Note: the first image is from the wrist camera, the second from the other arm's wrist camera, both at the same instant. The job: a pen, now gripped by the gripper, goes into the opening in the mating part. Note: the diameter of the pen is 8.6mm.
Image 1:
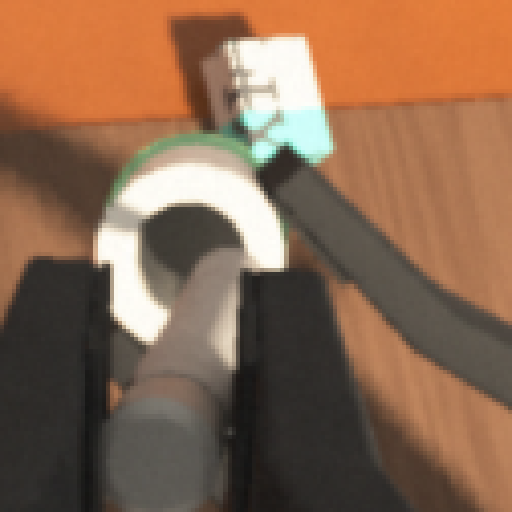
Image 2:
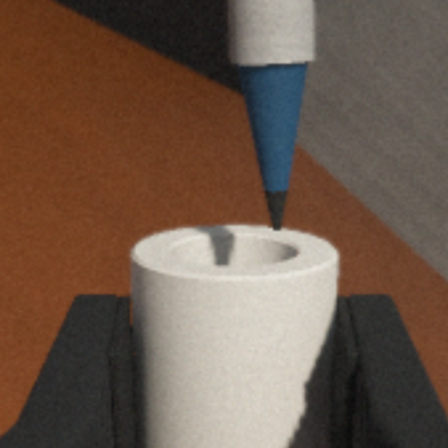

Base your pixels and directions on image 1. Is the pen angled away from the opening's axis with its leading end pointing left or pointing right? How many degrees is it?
3 degrees right

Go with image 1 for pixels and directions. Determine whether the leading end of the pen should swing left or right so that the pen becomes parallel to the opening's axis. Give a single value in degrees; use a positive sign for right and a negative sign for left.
-3

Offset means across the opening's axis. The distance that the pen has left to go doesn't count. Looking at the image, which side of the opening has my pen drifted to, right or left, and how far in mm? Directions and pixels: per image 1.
Right, 6.3 mm

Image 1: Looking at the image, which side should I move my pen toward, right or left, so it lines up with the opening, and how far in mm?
Left, 6.3 mm

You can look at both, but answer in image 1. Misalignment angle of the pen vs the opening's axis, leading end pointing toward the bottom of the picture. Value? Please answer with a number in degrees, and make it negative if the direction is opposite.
-1

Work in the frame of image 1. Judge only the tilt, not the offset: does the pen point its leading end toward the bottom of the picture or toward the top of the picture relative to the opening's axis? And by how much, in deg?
1 degree up
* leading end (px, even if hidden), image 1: (239, 263)
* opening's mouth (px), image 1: (188, 258)
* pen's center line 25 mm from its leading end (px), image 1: (225, 296)
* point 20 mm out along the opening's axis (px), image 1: (182, 281)
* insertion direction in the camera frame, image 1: [0.02, -0.19, 0.98]
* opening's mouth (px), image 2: (234, 248)
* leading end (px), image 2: (277, 230)
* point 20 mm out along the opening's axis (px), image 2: (236, 64)
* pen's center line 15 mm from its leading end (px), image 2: (272, 86)
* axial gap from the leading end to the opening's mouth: 3.2 mm
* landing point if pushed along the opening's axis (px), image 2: (276, 259)
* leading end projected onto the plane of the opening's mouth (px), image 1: (239, 260)
